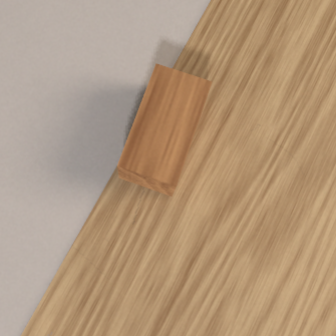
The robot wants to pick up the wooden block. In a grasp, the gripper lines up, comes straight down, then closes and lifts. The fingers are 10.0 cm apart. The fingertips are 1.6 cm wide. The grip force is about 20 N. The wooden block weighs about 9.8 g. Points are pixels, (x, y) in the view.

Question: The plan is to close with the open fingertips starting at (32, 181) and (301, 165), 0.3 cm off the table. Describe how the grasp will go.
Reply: It's held firmly, and lifts cleanly.
